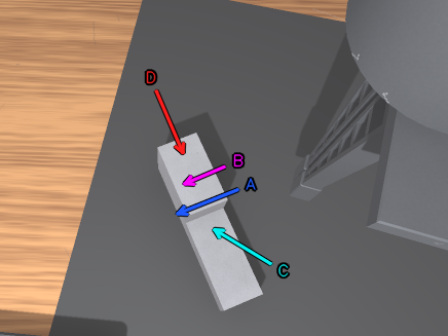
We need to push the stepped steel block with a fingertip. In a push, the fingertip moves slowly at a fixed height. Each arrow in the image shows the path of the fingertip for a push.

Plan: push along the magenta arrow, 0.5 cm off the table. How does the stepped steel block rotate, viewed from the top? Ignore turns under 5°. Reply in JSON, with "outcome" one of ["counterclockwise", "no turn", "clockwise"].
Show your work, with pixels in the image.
The push goes from (224, 166) to (184, 183).
In the image, it goes mostly left.
The center of mass is at (201, 211).
The push's line passes above the center of mass.
Pushing left, above the center of mass, turns it counterclockwise.
Answer: {"outcome": "counterclockwise"}
